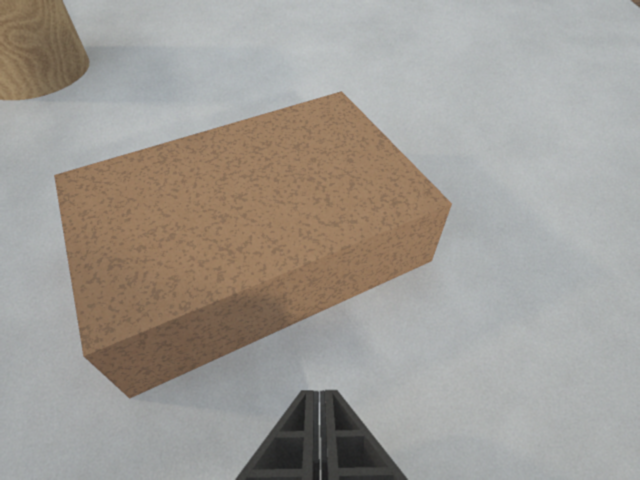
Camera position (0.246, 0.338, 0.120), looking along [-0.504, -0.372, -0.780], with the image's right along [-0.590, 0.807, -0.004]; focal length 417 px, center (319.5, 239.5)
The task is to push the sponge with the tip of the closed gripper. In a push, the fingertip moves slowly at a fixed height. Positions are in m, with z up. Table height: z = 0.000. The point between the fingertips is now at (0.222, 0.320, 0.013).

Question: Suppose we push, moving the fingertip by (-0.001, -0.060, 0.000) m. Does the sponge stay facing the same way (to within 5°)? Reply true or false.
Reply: false

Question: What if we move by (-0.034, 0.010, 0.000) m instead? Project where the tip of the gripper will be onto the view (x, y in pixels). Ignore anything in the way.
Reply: (421, 339)

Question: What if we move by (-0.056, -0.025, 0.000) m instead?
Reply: (358, 233)

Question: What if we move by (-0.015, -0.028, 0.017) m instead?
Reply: (264, 282)
